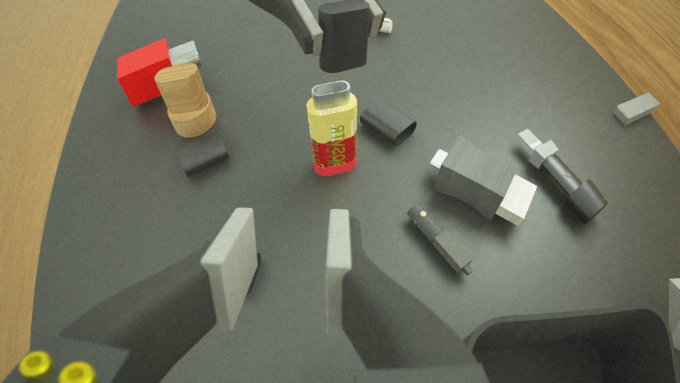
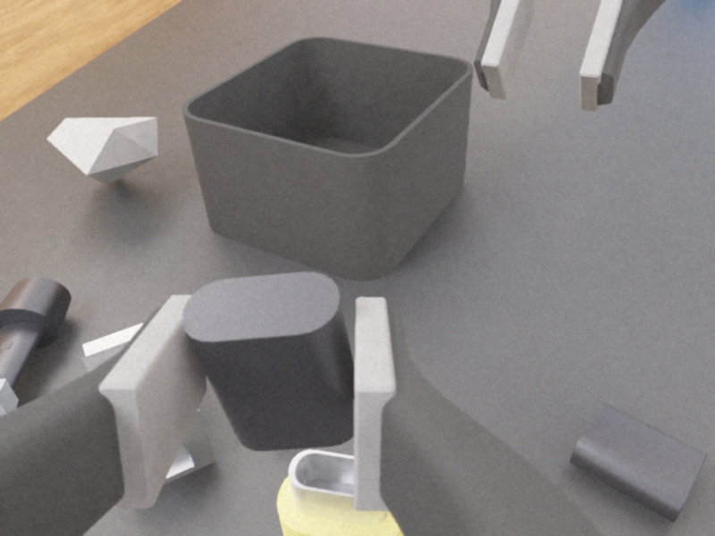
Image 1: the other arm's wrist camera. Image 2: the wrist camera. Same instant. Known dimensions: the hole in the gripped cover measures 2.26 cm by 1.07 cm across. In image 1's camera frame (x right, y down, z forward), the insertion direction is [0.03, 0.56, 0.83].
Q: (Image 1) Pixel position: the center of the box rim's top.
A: [330, 88]

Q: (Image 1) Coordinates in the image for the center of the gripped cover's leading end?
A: [343, 63]

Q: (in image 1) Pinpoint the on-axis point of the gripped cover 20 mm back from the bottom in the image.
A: [343, 29]

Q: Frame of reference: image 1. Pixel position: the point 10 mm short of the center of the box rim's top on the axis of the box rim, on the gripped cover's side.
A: [330, 73]

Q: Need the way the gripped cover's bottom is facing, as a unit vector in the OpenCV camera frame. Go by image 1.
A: [-0.01, 0.64, 0.76]

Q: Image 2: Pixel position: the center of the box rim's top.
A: [338, 473]

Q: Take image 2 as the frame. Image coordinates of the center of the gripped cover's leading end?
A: [299, 418]

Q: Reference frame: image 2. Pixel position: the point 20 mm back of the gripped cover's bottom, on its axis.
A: [277, 355]

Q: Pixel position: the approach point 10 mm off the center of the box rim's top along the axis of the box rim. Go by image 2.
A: [335, 445]

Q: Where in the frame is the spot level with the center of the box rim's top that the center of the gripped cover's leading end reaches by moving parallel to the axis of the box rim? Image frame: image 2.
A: [306, 464]

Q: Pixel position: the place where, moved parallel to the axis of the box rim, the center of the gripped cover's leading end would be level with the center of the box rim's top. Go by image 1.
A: [343, 86]

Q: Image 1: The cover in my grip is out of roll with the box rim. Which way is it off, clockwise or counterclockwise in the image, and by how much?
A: Counterclockwise, by 11.8°.

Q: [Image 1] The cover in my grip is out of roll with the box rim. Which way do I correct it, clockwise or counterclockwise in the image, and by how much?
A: Clockwise, by 11.8°.

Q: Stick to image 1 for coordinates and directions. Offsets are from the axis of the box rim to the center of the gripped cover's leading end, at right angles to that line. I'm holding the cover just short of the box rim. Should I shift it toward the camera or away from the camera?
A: I should shift it toward the camera.

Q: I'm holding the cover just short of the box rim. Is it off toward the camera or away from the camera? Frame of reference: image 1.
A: It's off away from the camera.

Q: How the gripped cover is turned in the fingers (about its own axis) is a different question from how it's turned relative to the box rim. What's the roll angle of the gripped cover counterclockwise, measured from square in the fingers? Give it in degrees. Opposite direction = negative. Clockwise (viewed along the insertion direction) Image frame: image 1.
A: 0.5

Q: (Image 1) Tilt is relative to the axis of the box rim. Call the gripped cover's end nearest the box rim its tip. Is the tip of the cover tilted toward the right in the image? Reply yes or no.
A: no

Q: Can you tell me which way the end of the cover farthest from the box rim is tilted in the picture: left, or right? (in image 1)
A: Right

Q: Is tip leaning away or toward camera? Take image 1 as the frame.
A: toward

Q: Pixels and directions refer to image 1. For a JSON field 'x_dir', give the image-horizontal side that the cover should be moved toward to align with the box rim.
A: left

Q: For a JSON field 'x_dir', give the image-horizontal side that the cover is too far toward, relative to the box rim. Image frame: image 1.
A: right
